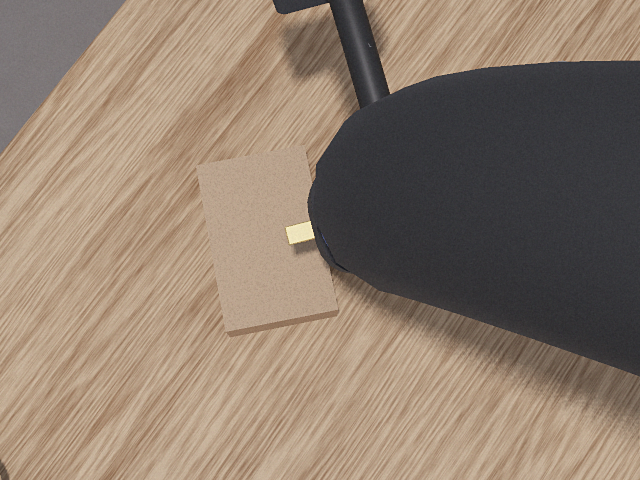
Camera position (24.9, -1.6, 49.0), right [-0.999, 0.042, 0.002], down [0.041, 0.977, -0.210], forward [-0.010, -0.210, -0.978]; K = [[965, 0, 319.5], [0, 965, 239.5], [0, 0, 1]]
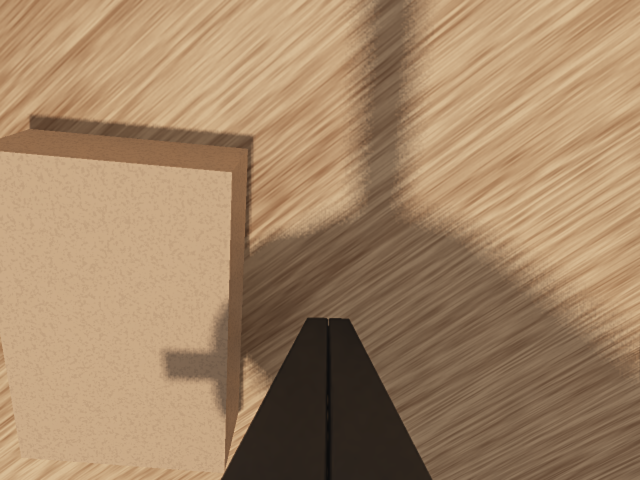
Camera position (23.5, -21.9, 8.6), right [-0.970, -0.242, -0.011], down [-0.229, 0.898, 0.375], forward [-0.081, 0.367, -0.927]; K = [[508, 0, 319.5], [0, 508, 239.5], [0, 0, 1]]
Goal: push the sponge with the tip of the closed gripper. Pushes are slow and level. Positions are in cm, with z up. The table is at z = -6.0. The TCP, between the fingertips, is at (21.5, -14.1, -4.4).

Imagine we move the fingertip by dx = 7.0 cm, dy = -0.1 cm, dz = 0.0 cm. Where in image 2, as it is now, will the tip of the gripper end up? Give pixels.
(88, 273)

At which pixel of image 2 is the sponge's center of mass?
(131, 308)

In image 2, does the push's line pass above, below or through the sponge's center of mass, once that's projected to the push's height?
Above it

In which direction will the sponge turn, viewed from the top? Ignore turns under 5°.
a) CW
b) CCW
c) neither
b
